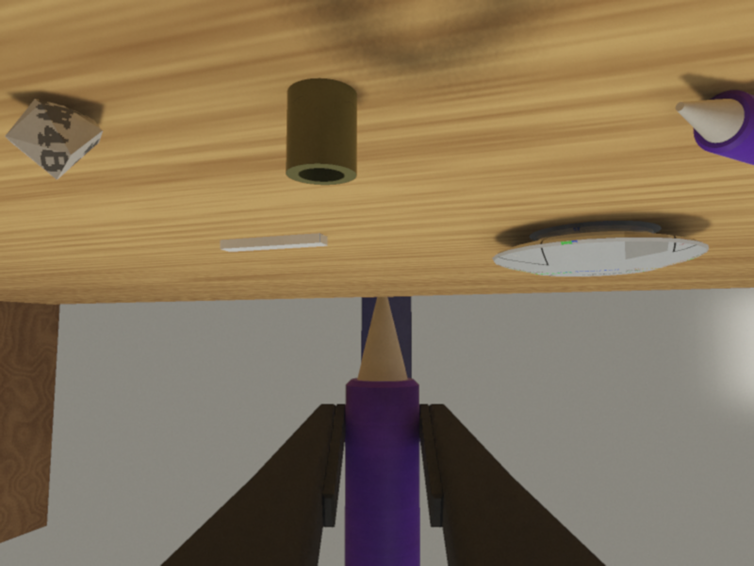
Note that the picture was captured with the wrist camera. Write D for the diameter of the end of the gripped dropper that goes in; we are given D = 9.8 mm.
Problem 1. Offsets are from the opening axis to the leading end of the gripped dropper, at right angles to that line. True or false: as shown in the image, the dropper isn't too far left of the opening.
True
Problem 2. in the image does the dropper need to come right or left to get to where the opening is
left
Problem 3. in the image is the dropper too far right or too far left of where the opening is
too far right
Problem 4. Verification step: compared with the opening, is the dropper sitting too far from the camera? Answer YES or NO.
NO
